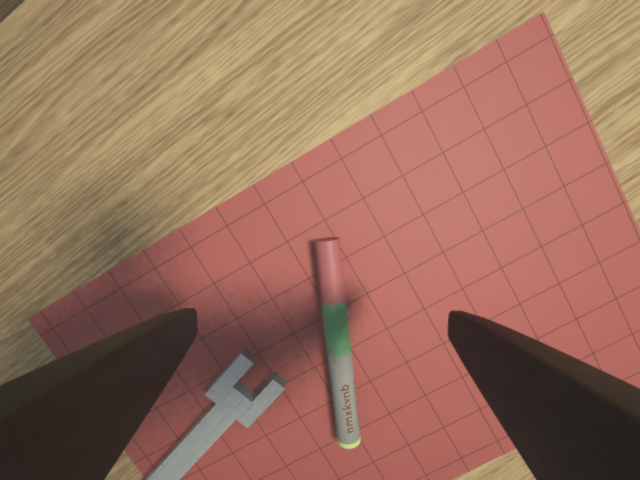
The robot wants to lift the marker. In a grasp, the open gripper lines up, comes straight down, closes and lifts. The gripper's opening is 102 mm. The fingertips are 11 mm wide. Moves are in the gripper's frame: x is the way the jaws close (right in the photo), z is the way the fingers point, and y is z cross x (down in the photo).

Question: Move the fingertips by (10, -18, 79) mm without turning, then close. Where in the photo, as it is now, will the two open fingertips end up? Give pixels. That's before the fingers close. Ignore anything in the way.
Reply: (258, 245) and (418, 246)

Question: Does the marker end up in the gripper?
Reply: Yes

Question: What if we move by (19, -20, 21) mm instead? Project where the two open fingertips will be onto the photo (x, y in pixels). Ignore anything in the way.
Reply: (253, 261) and (474, 263)

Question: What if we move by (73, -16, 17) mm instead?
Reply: (372, 273) and (600, 274)
